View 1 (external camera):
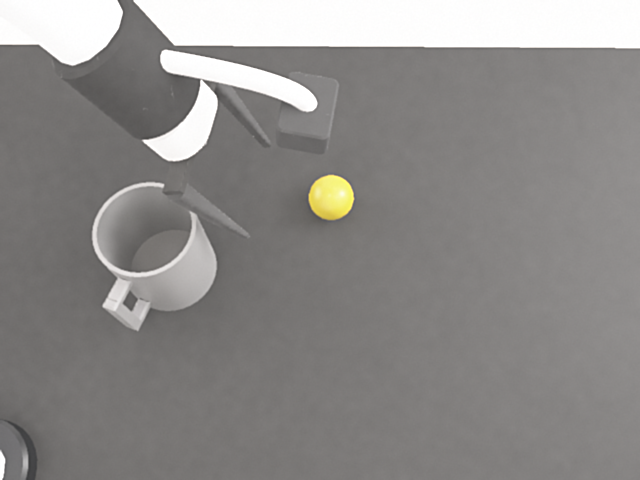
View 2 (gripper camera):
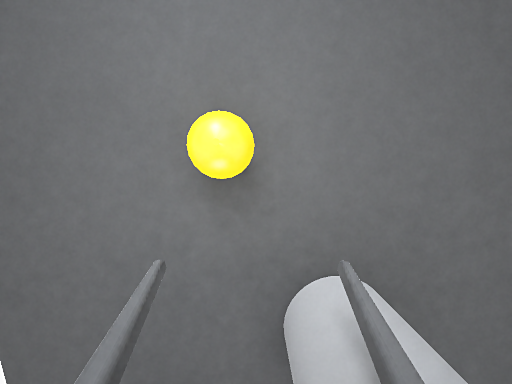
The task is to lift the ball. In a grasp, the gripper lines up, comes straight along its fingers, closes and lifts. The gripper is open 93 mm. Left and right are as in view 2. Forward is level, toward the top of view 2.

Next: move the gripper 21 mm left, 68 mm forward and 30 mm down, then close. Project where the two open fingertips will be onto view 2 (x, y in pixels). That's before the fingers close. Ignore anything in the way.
(146, 141) and (292, 143)

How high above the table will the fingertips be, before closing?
29 mm

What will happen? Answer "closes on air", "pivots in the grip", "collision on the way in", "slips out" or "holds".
holds

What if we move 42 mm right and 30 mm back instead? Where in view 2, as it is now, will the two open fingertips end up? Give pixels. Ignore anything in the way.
(244, 316) and (411, 317)

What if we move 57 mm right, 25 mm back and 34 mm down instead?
(267, 277) and (399, 278)

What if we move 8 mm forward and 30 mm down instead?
(182, 233) and (322, 235)

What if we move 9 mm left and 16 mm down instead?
(159, 253) and (313, 254)
